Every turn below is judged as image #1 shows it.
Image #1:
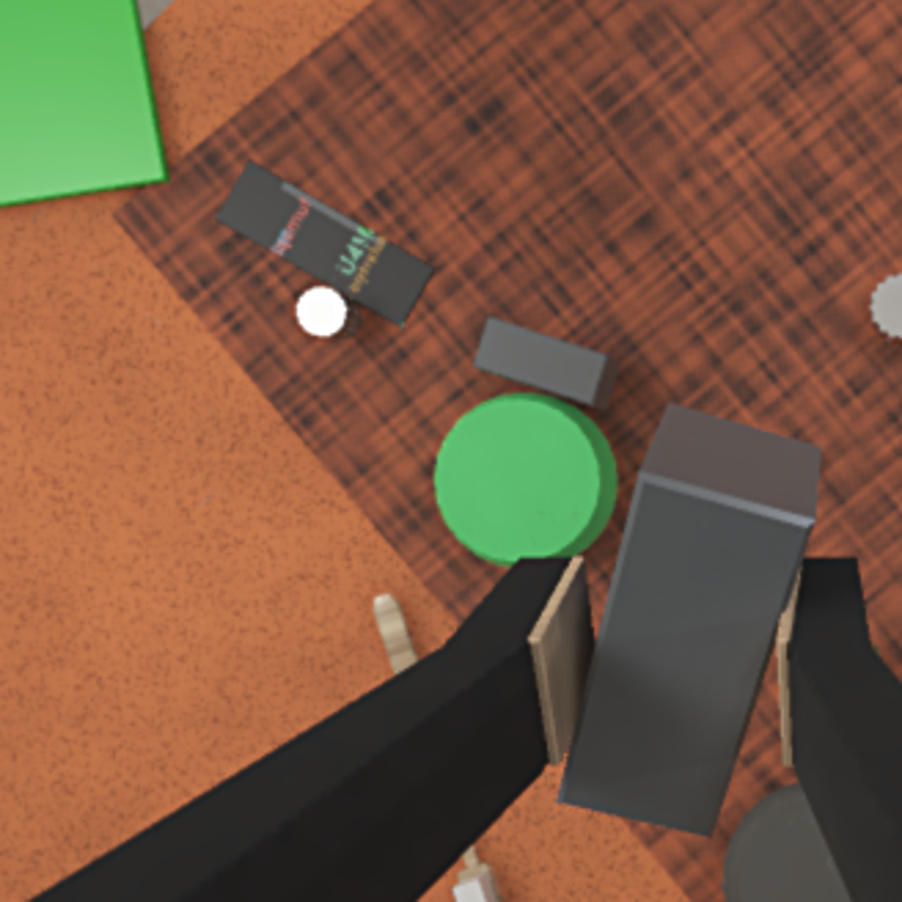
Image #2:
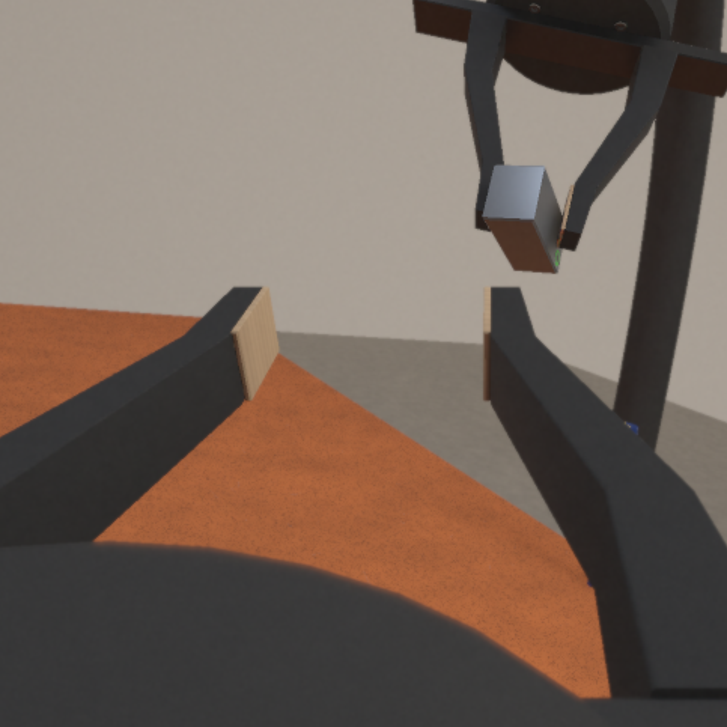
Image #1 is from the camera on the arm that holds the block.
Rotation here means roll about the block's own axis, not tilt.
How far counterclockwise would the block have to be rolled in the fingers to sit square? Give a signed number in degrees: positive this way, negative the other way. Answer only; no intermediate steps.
18
